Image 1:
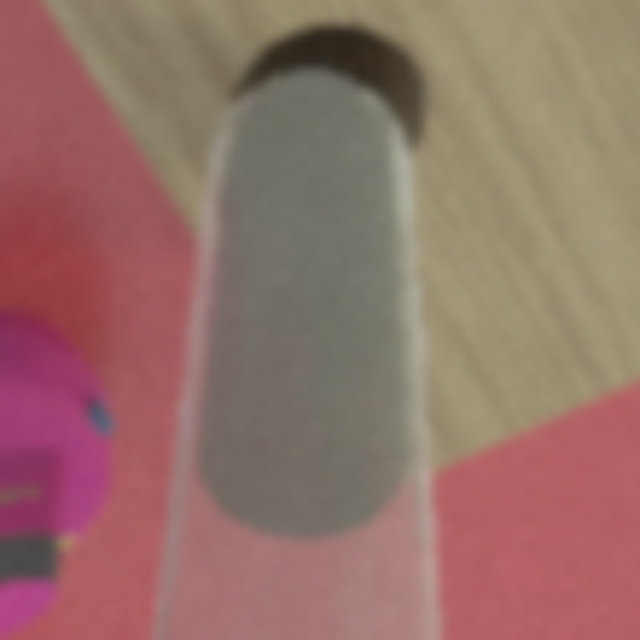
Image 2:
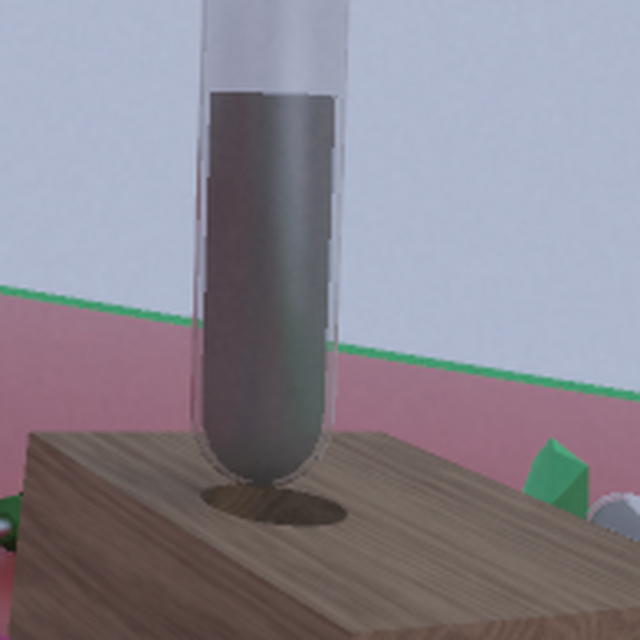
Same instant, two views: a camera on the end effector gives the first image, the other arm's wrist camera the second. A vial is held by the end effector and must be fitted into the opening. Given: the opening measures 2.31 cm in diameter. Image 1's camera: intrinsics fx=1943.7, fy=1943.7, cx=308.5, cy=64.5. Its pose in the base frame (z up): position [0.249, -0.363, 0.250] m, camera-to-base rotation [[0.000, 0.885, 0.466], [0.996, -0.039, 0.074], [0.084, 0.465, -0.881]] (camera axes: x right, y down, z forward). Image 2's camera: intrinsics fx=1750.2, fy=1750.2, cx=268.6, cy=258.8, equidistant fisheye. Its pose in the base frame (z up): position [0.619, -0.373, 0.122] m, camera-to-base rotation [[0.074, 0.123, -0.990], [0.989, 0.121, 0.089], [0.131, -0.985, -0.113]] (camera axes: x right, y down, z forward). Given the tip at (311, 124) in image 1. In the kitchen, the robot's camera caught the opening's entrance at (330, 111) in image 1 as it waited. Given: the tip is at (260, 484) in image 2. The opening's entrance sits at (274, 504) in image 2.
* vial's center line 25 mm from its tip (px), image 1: (307, 242)
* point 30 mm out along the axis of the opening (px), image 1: (358, 253)
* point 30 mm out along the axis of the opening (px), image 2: (300, 314)
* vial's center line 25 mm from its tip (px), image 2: (265, 324)
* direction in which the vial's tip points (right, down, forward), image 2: [-0.03, 0.99, 0.12]
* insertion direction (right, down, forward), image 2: [-0.13, 0.98, 0.11]
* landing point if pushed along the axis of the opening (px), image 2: (257, 502)
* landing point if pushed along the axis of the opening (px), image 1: (309, 112)

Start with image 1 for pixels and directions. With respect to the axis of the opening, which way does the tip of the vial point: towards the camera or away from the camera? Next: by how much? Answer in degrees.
1.3° away

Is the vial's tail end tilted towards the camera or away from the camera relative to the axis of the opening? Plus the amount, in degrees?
1.3° towards

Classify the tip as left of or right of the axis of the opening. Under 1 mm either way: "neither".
left

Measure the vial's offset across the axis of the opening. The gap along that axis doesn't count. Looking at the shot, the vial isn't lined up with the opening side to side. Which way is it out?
Left
